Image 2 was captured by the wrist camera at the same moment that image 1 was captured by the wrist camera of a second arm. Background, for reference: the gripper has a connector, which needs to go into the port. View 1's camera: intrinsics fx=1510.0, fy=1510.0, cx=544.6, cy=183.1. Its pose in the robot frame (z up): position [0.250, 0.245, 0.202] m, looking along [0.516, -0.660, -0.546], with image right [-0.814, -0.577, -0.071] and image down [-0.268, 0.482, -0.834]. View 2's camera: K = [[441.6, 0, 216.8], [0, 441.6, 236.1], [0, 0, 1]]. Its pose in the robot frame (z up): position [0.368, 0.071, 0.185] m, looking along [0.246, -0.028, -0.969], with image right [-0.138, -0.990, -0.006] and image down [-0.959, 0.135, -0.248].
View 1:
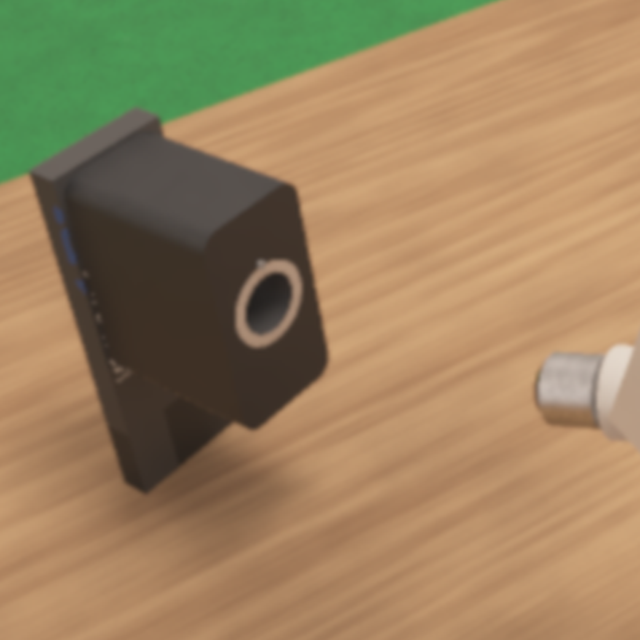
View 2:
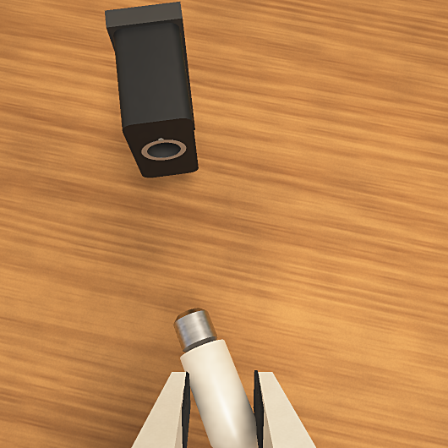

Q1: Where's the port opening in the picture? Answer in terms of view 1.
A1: (269, 303)
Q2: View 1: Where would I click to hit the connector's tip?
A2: (544, 387)
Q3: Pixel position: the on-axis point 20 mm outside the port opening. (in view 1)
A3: (341, 334)
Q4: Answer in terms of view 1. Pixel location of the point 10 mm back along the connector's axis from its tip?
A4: (595, 391)
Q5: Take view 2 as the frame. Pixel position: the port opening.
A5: (164, 150)
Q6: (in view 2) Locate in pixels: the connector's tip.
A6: (188, 313)
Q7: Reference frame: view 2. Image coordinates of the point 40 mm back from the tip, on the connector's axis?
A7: (230, 423)
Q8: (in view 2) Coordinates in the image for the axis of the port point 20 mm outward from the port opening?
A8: (169, 195)
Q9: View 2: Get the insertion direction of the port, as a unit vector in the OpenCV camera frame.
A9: [-0.14, -0.96, 0.25]
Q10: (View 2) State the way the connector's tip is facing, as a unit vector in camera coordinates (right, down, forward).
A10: [-0.37, -0.85, 0.38]
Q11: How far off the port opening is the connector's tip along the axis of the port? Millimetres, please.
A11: 68.8 mm
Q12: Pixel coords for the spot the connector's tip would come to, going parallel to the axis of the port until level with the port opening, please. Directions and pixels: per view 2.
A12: (168, 143)
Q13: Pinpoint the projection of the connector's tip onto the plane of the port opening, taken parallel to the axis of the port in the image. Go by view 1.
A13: (272, 274)
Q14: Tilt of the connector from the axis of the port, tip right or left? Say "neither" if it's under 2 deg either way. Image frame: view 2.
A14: left
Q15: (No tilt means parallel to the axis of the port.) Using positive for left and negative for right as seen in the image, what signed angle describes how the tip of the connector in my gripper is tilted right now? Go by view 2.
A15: 13°
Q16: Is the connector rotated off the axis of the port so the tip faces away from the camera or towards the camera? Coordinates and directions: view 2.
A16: away
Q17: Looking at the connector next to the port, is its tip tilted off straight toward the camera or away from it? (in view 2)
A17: Its tip is tilted off away from the camera.
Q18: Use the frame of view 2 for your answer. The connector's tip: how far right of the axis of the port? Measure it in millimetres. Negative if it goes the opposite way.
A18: 2.0
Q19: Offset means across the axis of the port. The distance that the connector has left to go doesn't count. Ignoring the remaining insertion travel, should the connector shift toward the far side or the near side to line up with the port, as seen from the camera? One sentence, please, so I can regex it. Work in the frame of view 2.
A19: It should shift toward the far side.
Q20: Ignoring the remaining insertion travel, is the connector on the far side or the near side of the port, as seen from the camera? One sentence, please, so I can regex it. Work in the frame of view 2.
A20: It is on the near side.
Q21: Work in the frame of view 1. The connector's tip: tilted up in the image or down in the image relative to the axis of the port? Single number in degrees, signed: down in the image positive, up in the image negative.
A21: 17
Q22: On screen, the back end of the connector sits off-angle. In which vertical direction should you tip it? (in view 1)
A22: Down
